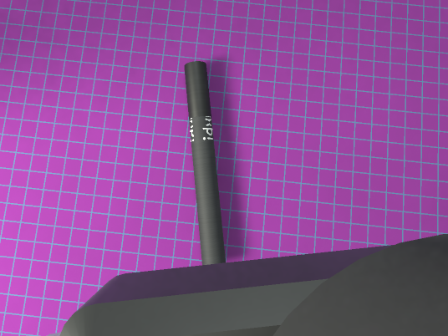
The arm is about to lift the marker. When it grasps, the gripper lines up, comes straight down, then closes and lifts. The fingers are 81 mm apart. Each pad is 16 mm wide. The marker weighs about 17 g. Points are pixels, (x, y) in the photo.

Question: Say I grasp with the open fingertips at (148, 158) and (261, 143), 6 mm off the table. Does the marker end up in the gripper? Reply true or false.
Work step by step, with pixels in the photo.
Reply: Way in: clear.
The fingers overlap it by 10 mm from their tips.
Width at the pads: 16 mm
Once gripped, the pads press on it head-on.
Weight: about 17 g
Center of mass: (204, 160), 7 mm horizontally from the middle of where it's gripped
The pads can hold that.
Answer: true
